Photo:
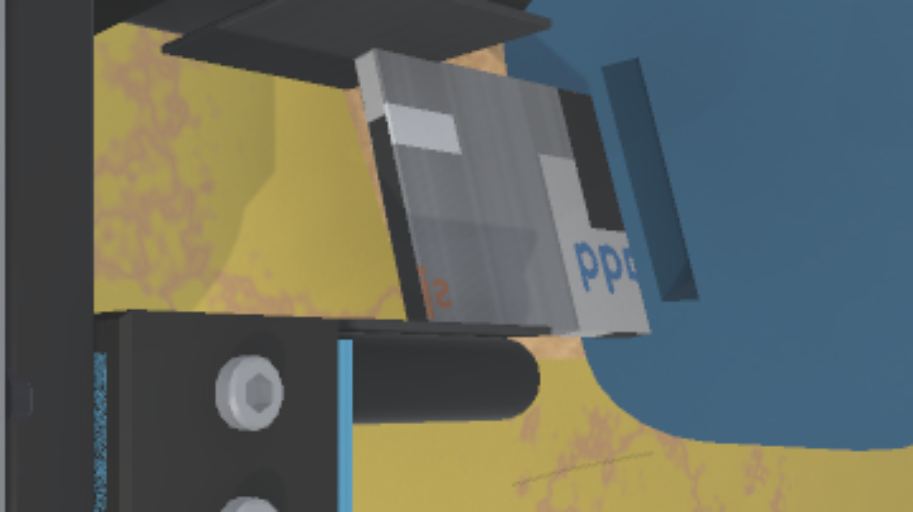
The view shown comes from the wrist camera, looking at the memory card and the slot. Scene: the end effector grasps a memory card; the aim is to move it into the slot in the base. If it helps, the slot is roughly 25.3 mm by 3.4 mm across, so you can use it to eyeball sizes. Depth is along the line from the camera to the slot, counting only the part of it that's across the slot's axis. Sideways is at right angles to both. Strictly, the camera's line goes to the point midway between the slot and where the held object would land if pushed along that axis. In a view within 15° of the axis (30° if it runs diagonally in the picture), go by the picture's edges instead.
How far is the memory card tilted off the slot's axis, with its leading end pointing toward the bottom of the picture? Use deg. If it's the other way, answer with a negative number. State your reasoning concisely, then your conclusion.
Leading end at (609, 215)
30 mm back along its center line: (406, 188)
If it were straight, that would be at (417, 345)
The difference has a component of 134.0 px toward the top of the picture
At about 12.22 px/mm, that's 134.0 / 12.22 = 11.0 mm
Its rear end leans asin(11.0 / 30) = 22° that way, so its leading end points toward the bottom of the picture
=> +22
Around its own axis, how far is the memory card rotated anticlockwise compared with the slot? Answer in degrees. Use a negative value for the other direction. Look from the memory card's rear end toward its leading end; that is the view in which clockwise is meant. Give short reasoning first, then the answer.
Across its leading end, its midline runs from (581, 101) to (639, 336)
Matched to the slot, that would run from (610, 91) to (609, 340)
So it's rolled about 12° anticlockwise
=> +12
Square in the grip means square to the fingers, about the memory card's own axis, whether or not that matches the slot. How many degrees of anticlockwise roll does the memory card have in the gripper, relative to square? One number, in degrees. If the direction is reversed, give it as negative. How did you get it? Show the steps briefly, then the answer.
Across its leading end, its midline runs from (581, 101) to (639, 336)
Square in the fingers, that would run from (609, 91) to (609, 340)
So it's rolled about 12° anticlockwise
=> +12
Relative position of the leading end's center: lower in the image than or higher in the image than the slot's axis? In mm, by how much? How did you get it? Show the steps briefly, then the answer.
Leading end at (609, 215), slot at (650, 184)
Gap along the axis ≈ 7.7 mm
Pushed straight in, it lands at (652, 187)
Its miss has a component of 3.0 px toward the bottom of the picture
Scale that way ≈ 10.59 px/mm
Offset = 3.0 / 10.59 = 0.3 mm
=> 0.3 mm lower
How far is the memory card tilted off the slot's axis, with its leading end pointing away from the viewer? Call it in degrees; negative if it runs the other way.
+15
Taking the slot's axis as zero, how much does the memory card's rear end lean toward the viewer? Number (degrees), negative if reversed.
+15
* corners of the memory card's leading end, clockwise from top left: (570, 105), (592, 96), (651, 333), (627, 338)
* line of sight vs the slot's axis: 31 degrees
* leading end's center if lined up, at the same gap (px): (608, 213)
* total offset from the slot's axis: 0.3 mm
